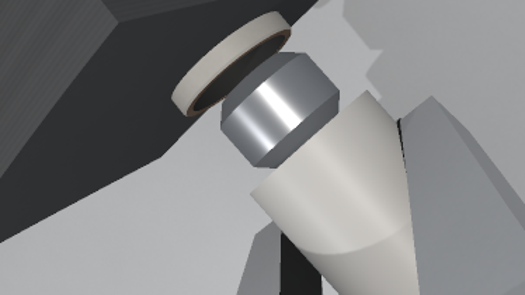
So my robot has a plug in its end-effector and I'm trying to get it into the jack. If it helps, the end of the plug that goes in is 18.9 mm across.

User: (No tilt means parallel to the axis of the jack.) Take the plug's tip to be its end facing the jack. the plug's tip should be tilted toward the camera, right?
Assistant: no
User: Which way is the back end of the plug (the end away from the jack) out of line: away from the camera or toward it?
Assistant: Away from the camera
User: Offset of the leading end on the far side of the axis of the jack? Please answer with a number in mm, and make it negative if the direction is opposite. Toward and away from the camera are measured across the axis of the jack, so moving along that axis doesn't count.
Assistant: -0.4
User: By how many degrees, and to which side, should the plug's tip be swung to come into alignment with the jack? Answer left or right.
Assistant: 2 degrees, right
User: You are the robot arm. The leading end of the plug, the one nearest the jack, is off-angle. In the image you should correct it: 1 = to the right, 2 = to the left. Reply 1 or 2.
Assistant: 1
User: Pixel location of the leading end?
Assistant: (251, 78)
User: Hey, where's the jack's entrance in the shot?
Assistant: (239, 73)
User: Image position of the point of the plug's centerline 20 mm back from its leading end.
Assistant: (332, 169)
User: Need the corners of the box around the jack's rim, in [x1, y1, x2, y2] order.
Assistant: [193, 34, 284, 111]
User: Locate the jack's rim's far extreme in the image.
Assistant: (245, 80)
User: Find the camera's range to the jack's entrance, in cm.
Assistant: 12.4 cm
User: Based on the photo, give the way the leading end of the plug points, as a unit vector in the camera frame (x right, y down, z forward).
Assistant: [-0.66, -0.75, -0.01]
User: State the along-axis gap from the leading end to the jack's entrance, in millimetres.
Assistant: 2.1
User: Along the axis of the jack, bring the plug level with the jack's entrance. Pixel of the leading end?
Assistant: (243, 68)
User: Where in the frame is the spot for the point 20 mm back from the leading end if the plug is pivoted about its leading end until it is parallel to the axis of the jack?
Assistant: (328, 172)
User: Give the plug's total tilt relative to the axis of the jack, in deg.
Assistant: 3
